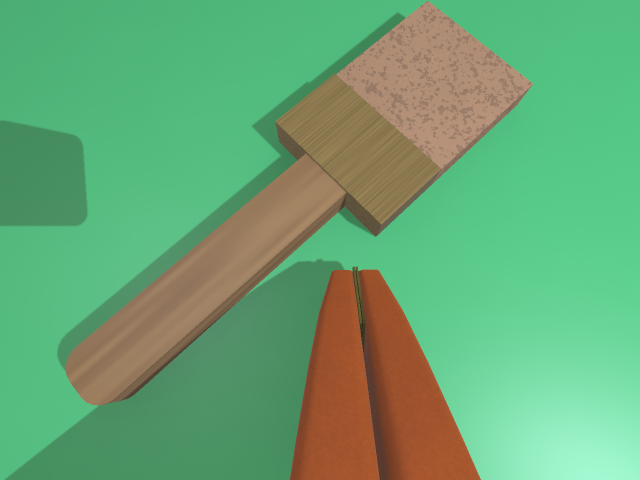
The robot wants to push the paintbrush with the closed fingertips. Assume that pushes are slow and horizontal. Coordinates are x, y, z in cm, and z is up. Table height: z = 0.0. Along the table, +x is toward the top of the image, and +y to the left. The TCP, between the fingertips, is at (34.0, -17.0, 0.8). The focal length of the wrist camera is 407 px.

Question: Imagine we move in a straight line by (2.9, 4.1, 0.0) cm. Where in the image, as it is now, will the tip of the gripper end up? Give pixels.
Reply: (221, 195)

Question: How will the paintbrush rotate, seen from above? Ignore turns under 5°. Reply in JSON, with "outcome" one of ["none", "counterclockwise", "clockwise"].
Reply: {"outcome": "clockwise"}
